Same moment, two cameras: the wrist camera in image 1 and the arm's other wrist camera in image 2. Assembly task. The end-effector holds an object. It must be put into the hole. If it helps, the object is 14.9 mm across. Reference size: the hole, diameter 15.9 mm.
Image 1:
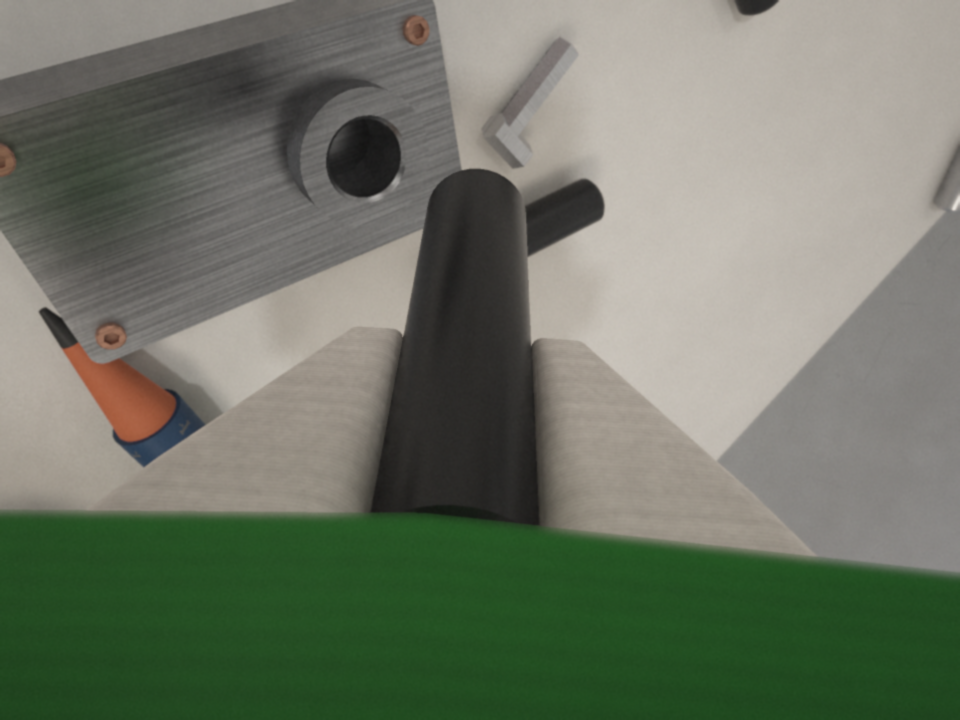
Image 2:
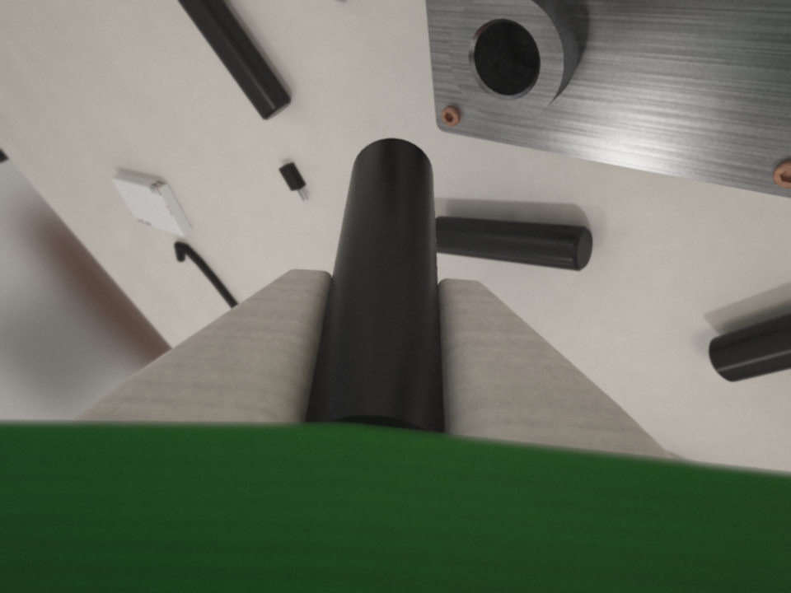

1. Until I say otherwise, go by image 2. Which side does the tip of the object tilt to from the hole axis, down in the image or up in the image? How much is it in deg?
up, 20 degrees
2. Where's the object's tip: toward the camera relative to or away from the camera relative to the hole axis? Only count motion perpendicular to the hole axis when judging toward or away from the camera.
away
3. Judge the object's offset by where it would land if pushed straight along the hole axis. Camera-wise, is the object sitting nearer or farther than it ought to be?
farther
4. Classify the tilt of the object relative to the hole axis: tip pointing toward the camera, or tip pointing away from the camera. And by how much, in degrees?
away, 29 degrees
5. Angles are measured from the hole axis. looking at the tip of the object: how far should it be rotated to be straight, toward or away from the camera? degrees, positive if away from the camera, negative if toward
-29°
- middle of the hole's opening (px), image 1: (367, 160)
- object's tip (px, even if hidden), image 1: (476, 211)
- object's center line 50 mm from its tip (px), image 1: (458, 474)
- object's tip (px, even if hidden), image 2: (392, 173)
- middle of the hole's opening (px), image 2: (503, 61)
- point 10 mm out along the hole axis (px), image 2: (480, 79)
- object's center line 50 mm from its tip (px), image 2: (377, 390)
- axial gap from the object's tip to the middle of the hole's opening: 4.29 cm
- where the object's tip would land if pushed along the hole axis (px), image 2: (503, 82)
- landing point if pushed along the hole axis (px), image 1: (362, 138)
